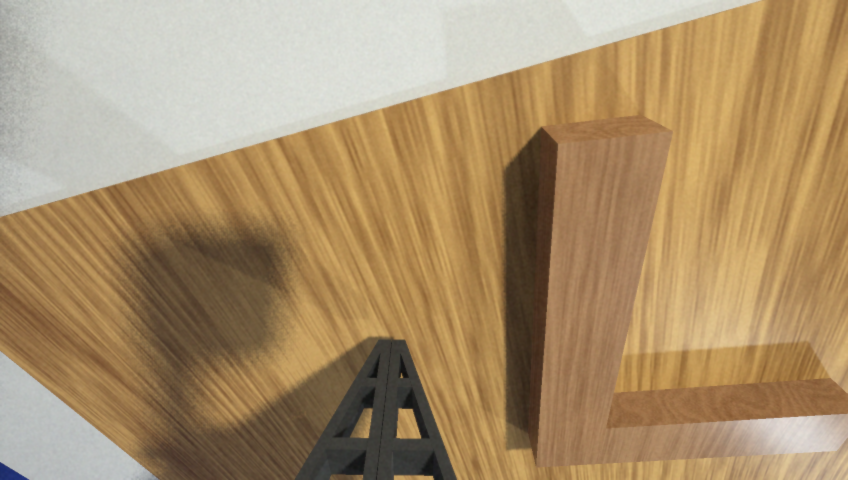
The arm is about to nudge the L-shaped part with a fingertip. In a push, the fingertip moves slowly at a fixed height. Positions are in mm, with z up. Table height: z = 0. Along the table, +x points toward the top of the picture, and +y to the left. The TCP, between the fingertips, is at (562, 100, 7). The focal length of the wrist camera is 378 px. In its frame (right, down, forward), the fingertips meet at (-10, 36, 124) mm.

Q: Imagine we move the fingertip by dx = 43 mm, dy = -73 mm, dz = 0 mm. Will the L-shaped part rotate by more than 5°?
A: Yes

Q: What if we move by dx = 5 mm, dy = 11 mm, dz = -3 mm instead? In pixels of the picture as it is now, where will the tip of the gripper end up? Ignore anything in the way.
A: (357, 331)

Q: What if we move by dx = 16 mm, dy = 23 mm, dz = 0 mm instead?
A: (316, 311)

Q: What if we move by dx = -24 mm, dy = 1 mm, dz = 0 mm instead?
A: (393, 395)
